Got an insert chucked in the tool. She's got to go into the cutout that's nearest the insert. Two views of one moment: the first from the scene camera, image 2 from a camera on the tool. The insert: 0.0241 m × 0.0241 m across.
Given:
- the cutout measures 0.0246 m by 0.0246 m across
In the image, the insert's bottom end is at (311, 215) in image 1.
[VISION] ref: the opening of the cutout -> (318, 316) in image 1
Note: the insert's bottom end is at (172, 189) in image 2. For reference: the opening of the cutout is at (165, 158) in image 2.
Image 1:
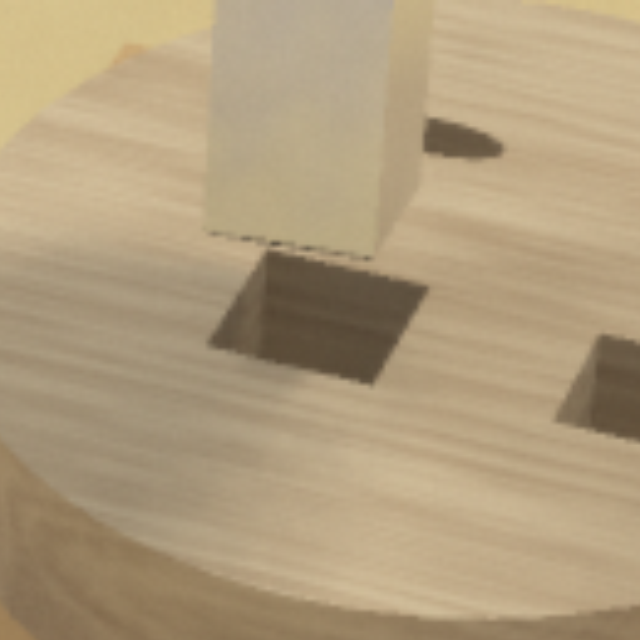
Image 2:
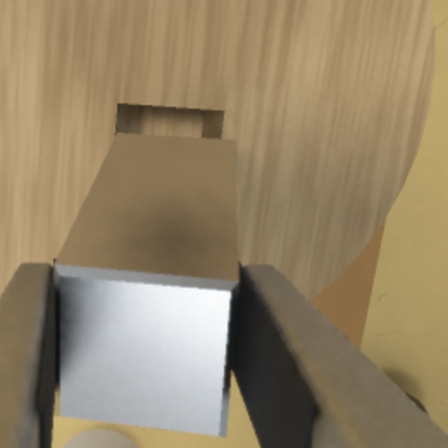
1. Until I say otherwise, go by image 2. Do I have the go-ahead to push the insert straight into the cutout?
No. Swing the insert's rear end 10 degrees to the right, pivoting on its tip. Roll it 3 degrees clockwise, as seen from its rear end. Move the insert 0.7 mm to the right and 1.7 mm nearer to the camera. Then push it straight in.
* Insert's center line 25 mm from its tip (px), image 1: (323, 39)
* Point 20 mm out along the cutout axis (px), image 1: (325, 193)
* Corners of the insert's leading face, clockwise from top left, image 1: (257, 172), (410, 195), (368, 260), (212, 235)
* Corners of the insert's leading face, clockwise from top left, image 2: (122, 136), (229, 143), (222, 240), (120, 232)
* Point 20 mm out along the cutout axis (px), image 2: (175, 187)
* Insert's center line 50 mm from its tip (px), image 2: (149, 312)
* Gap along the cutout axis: 16.1 mm
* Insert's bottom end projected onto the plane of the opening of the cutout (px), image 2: (165, 165)
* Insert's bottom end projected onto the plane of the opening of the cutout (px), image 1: (306, 313)
